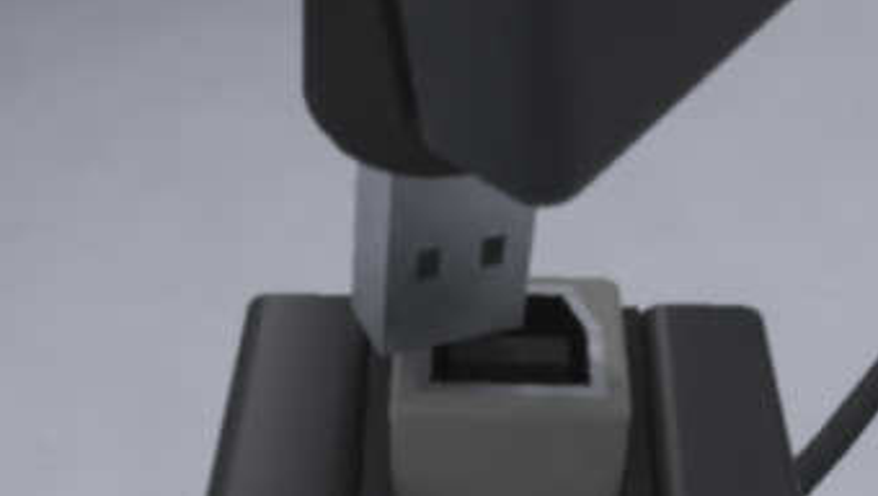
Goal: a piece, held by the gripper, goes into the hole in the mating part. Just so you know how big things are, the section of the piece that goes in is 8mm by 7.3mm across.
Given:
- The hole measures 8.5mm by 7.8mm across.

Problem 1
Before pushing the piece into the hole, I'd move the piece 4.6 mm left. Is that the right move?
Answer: No. That move goes the wrong way. Tilt the piece's tail end 3° left, pivoting on its tip. Twist it 24° clockwise, as seen from its tail end. Move the piece 4.6 mm right. Then push it straight in.
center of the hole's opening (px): [510, 338]
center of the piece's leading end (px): [425, 303]
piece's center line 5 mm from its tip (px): [431, 227]
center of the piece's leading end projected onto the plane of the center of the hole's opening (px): [425, 335]
